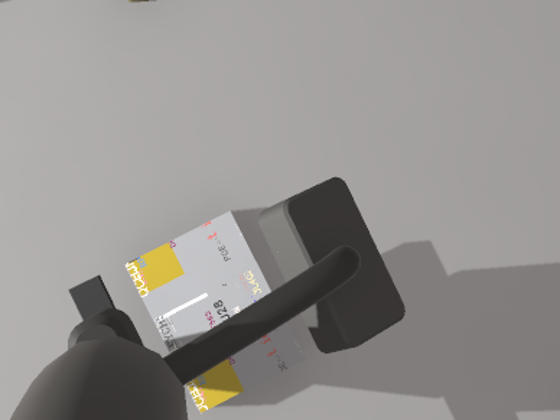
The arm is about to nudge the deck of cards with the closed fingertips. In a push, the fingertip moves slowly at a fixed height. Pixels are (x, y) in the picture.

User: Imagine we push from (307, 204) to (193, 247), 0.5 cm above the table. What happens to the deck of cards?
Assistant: It slides, and turns counterclockwise by about 25° (seen from above).
